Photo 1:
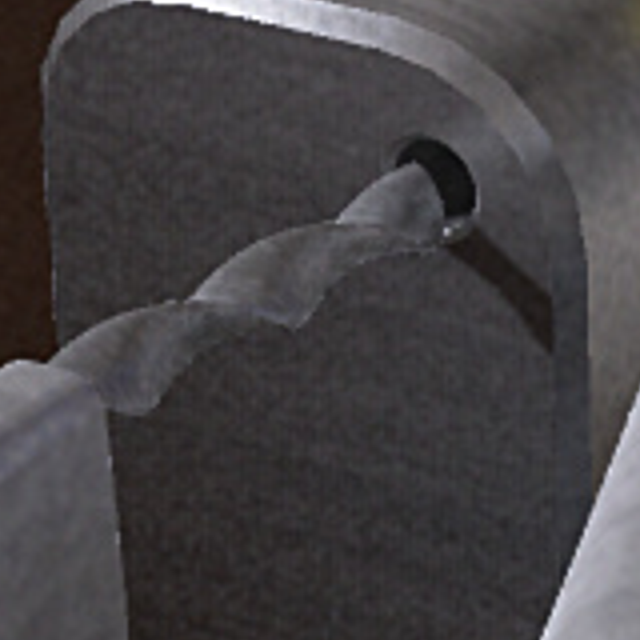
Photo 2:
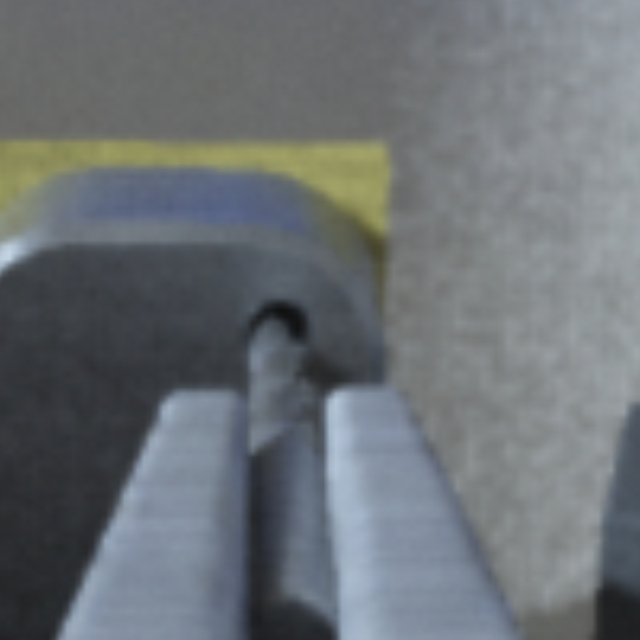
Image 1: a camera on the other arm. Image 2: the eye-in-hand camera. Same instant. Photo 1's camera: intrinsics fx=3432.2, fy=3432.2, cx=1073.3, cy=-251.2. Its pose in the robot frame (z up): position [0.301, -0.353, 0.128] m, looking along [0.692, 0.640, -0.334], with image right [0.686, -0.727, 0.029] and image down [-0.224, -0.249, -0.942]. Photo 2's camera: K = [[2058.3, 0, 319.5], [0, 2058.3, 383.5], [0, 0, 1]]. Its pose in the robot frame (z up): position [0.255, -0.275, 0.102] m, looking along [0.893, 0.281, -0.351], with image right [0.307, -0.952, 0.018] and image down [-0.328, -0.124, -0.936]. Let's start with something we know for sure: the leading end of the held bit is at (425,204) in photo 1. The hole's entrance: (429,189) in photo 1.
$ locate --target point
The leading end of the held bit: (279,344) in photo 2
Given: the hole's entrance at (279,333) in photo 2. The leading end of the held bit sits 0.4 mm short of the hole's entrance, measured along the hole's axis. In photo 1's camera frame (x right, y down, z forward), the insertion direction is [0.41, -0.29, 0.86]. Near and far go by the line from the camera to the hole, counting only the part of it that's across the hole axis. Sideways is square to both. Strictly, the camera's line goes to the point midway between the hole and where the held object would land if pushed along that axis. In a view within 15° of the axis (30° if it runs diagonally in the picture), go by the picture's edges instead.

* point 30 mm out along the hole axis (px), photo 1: (6,487)
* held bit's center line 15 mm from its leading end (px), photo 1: (232,309)
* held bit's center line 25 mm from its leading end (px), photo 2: (284,436)
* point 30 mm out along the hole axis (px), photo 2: (280,498)
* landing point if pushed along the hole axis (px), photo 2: (279,342)
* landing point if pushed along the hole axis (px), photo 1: (429,201)
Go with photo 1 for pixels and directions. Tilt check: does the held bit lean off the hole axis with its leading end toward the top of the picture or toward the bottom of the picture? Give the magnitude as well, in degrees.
4° down
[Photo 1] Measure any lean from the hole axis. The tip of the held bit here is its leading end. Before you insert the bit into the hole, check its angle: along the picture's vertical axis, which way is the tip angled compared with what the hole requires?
Down
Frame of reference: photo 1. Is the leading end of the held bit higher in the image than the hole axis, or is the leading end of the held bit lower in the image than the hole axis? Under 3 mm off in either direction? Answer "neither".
neither
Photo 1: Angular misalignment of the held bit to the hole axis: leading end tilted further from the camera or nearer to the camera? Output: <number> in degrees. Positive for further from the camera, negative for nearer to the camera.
5
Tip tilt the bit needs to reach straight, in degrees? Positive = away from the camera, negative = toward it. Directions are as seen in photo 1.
-5°
